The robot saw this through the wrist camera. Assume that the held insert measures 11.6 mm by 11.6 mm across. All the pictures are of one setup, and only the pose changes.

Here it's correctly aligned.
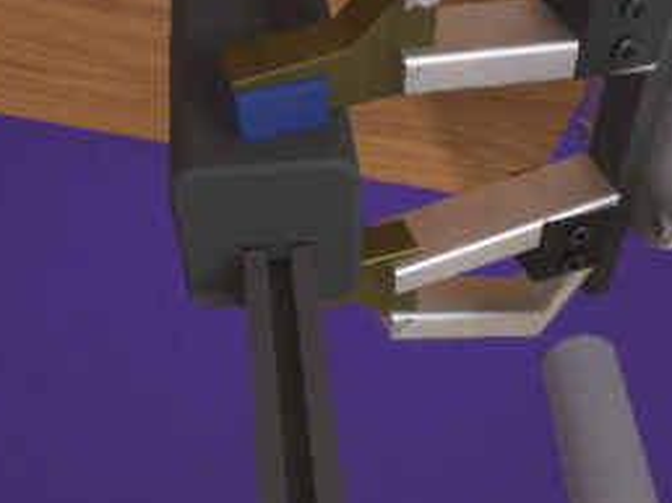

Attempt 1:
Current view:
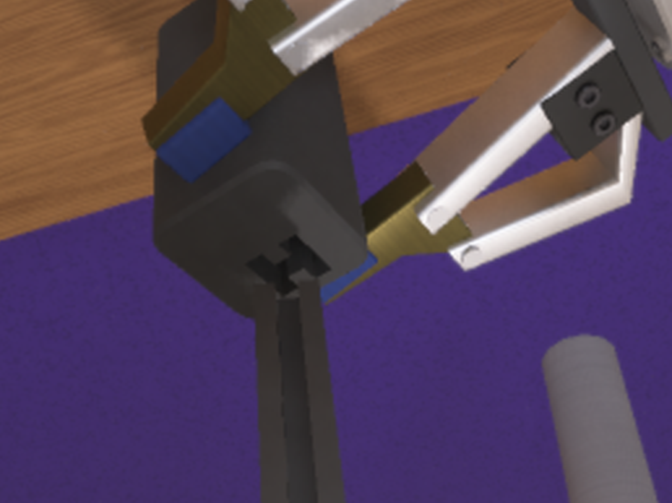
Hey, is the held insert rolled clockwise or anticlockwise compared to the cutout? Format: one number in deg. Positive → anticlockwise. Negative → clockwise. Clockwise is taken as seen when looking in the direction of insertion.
-32.8
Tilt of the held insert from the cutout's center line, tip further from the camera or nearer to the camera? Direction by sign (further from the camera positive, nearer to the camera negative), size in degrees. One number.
8.4
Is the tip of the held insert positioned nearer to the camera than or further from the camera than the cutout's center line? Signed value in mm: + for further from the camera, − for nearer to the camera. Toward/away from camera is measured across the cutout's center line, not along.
-1.2
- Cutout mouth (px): (289, 266)

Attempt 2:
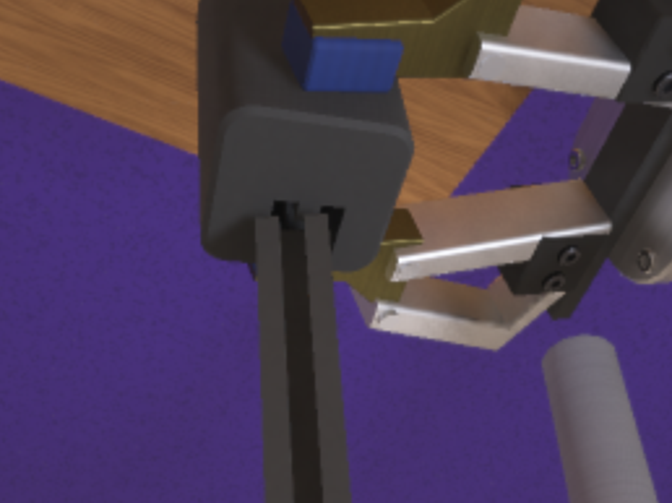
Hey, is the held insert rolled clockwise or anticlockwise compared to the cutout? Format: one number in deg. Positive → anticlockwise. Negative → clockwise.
14.2
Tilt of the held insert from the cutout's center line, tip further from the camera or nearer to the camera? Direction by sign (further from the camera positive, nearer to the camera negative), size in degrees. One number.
-7.8
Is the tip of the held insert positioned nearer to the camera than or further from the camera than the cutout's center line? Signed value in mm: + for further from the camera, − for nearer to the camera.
0.0
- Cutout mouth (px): (303, 230)

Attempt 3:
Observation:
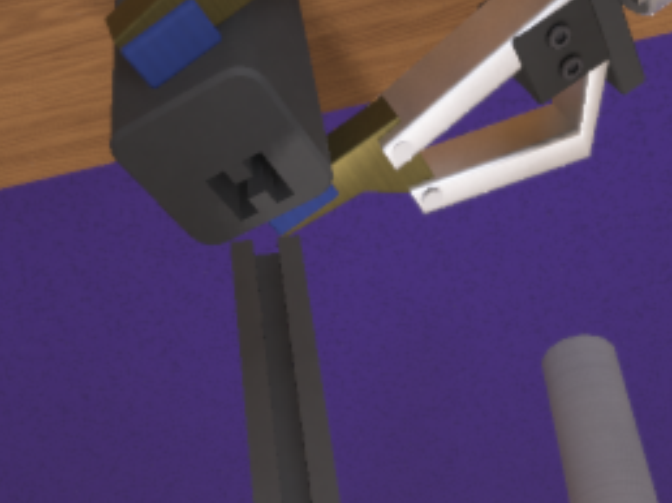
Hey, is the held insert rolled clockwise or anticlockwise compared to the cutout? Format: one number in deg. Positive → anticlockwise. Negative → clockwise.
-27.7
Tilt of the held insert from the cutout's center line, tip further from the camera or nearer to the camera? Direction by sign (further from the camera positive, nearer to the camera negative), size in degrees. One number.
-2.8
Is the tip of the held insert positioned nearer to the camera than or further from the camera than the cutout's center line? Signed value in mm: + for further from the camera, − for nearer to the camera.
0.1
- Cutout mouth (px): (250, 187)

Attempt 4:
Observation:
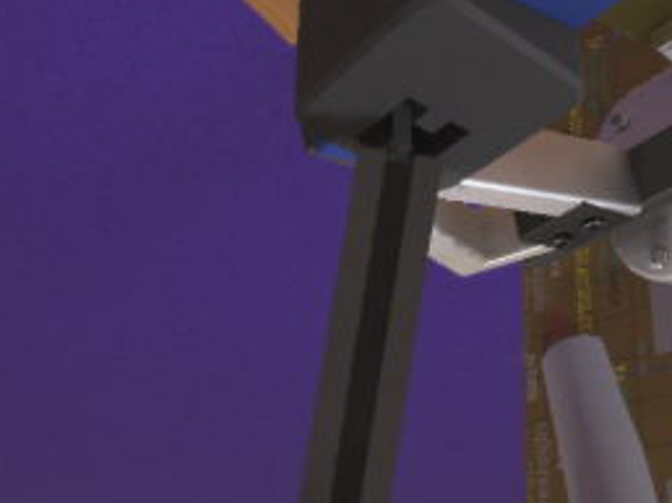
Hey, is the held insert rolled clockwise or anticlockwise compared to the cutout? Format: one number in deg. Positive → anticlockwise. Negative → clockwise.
37.5
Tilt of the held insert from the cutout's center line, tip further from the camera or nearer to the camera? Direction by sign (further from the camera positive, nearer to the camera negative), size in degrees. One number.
-16.5
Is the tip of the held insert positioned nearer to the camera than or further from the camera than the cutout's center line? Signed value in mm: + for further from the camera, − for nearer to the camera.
-0.4
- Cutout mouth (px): (412, 135)

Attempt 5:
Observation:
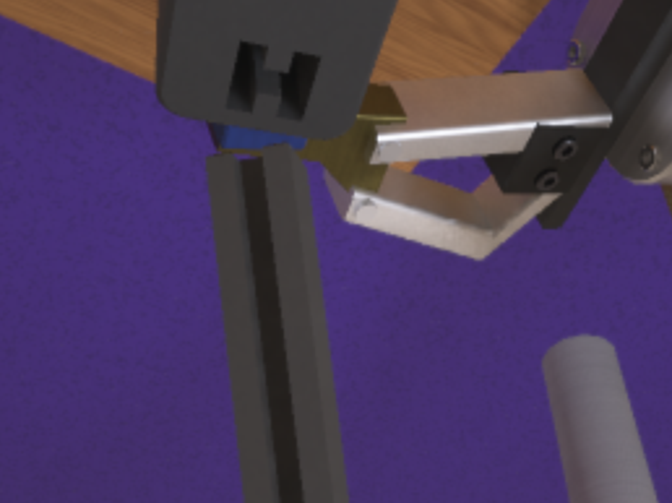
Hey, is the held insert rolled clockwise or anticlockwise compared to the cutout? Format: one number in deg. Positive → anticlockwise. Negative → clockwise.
29.1
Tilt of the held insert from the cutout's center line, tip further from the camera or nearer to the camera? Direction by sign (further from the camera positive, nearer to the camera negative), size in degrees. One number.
-30.4
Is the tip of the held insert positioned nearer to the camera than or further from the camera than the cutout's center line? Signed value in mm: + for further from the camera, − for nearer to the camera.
1.9
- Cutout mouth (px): (272, 82)

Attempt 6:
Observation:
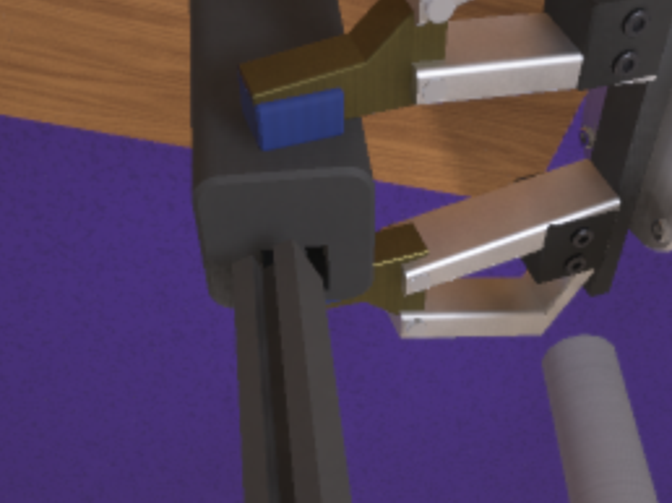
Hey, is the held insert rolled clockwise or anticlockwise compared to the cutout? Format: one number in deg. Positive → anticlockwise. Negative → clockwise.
23.6
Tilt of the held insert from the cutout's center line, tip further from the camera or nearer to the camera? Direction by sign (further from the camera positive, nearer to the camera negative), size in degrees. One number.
0.0
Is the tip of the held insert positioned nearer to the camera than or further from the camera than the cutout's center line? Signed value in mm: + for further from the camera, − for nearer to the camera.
-5.8
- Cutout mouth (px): (296, 271)

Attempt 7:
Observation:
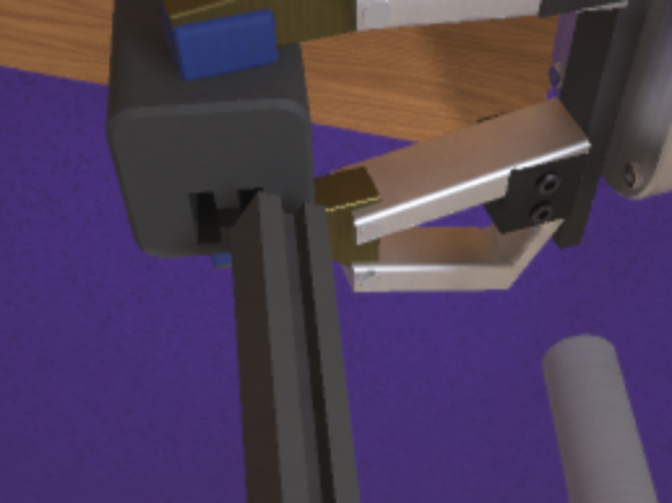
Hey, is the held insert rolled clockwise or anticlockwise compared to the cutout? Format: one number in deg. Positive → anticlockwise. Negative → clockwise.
-27.3
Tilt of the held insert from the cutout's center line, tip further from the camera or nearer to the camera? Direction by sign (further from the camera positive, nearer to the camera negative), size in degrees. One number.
-10.6
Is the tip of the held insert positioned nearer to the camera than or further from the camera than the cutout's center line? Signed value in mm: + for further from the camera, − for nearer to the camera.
-4.0
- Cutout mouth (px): (229, 216)
